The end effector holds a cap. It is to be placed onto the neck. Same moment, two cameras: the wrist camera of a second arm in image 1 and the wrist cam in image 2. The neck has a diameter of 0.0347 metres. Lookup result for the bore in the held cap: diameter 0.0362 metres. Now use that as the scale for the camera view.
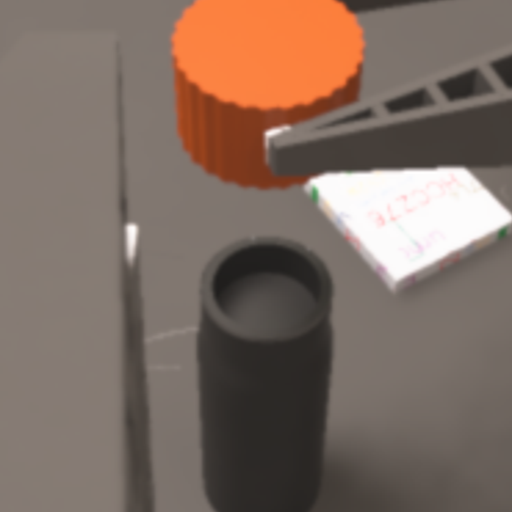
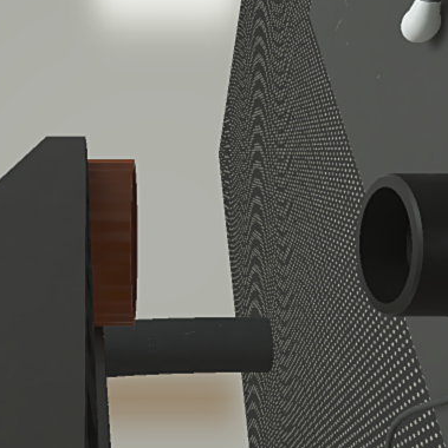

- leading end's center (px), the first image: (267, 123)
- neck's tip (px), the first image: (266, 285)
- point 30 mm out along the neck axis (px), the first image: (268, 210)
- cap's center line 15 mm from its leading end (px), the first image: (267, 74)
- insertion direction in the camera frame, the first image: [-0.03, 0.66, 0.75]
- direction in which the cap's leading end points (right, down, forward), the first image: [-0.02, 0.66, 0.75]
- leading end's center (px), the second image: (134, 242)
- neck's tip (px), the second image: (382, 245)
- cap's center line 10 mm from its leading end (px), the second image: (93, 242)
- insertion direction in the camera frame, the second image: [1.00, 0.00, 0.01]
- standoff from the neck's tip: 60.4 mm
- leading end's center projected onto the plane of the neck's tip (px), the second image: (381, 242)
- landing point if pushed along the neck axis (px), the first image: (263, 285)

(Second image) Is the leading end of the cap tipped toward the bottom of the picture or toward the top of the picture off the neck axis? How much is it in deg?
0.0 degrees

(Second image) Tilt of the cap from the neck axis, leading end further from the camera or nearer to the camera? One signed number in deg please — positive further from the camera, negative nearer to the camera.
-0.5

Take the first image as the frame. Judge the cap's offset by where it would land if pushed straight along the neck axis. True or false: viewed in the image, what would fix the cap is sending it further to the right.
True

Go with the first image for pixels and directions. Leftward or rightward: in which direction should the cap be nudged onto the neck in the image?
Rightward

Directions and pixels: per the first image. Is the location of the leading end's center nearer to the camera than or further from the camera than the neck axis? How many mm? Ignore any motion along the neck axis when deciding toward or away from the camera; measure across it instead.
0.1 mm nearer
